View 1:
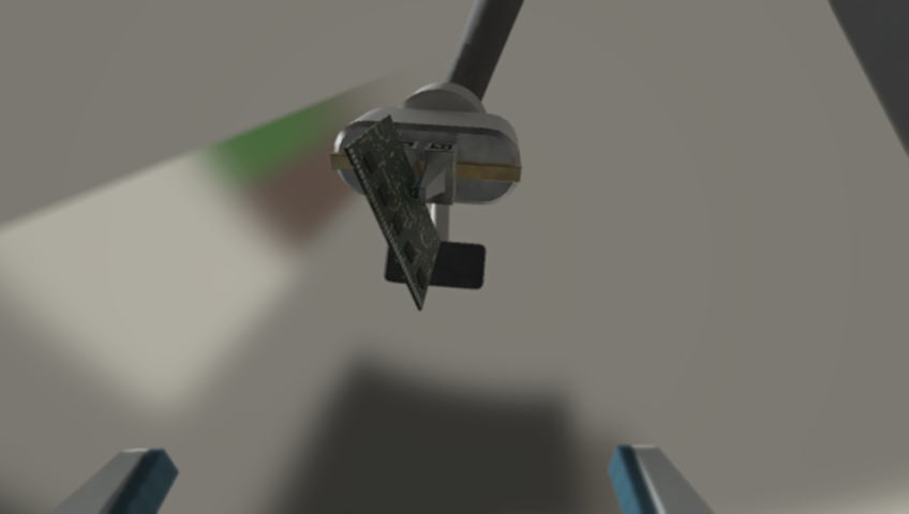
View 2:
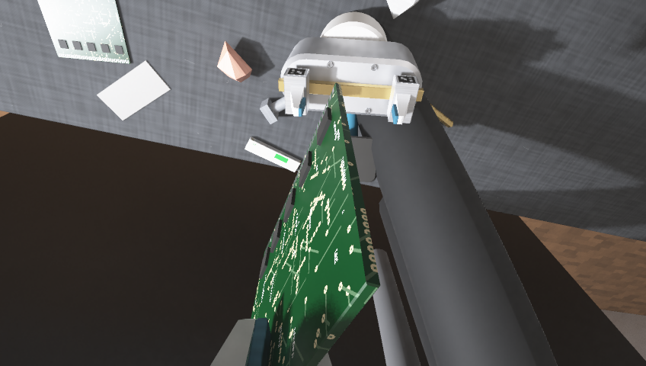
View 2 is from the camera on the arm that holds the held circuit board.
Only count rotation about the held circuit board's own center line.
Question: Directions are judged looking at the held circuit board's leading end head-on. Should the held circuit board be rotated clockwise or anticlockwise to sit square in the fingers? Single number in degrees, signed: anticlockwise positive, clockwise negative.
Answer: -22

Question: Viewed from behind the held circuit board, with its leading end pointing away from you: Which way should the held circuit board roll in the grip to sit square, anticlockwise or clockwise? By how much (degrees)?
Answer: 22° anticlockwise

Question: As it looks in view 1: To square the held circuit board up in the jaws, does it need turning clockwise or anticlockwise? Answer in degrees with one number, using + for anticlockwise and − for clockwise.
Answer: -22

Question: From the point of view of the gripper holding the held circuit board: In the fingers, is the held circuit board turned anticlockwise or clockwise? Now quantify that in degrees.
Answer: 22° clockwise
